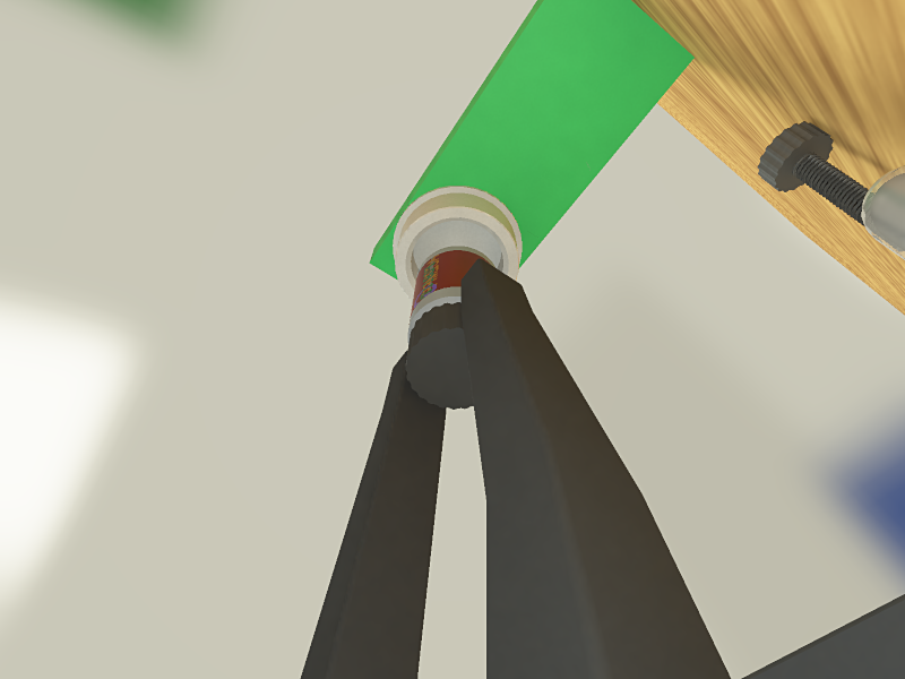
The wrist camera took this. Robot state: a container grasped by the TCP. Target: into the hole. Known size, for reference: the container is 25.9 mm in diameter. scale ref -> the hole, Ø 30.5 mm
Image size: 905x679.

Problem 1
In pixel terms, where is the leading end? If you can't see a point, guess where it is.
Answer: [457, 281]
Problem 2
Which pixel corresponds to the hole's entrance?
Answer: [457, 266]
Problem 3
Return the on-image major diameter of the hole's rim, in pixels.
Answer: 93 px
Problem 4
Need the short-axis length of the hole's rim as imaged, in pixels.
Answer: 84 px
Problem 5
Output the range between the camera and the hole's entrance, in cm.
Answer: 18.7 cm
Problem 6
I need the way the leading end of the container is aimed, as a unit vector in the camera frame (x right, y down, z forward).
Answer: [0.02, -0.54, 0.84]
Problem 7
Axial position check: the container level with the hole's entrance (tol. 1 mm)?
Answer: no
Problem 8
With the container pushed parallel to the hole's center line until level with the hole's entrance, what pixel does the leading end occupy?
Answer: [458, 267]
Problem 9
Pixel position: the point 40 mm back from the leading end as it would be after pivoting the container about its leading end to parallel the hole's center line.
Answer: [456, 354]
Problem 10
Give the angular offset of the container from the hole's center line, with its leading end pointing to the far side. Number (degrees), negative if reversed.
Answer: 0
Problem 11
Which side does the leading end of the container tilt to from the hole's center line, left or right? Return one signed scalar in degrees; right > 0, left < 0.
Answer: 0
